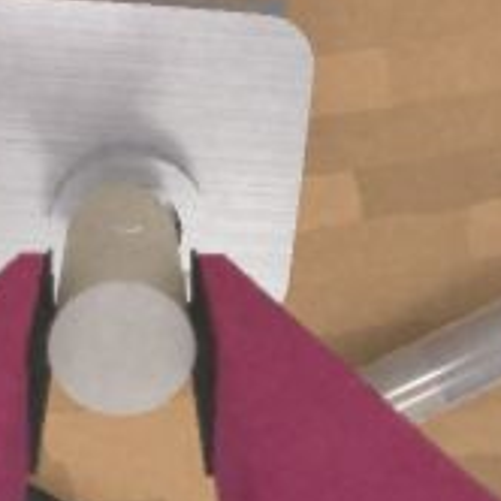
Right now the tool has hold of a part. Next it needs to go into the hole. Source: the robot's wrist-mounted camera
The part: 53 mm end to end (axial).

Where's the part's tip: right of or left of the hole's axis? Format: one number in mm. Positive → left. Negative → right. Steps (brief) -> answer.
Leading end at (121, 224), hole at (129, 233)
Gap along the axis ≈ 0.4 mm
Pushed straight in, it lands at (121, 224)
Its miss has a component of 6.8 px left
Scale that way ≈ 6.01 px/mm
Offset = 6.8 / 6.01 = 1.1 mm
Answer: 1.1
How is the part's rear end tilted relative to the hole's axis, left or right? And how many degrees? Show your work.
Leading end at (121, 224)
50 mm back along its center line: (121, 340)
If it were straight, that would be at (136, 341)
The difference has a component of 14.6 px left
At about 8.15 px/mm, that's 14.6 / 8.15 = 1.8 mm
Its rear end leans asin(1.8 / 50) = 2° that way, so its leading end points right
Answer: 2 degrees left
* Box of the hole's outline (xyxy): [77, 183, 181, 283]
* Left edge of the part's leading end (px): (78, 230)
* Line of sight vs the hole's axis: 17 degrees
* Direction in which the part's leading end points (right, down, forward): [0.02, -0.25, 0.97]
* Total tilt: 2 degrees
